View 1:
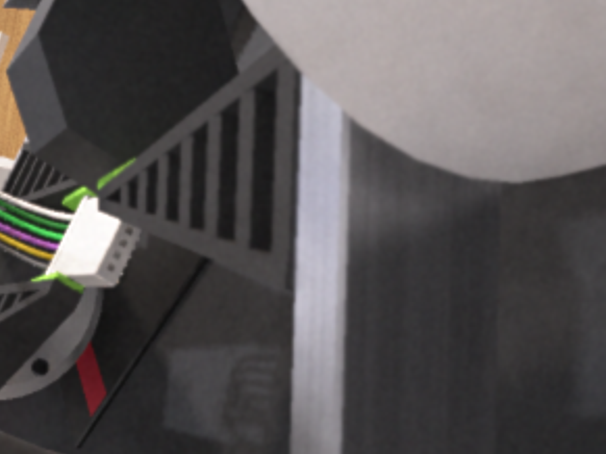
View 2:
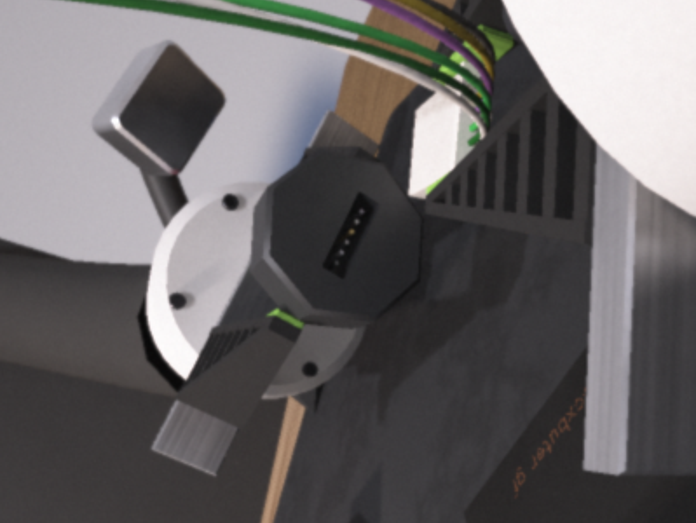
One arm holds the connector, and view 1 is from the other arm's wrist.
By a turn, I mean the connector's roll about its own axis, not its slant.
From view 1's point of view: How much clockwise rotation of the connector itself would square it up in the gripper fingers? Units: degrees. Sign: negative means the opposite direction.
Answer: +0.1
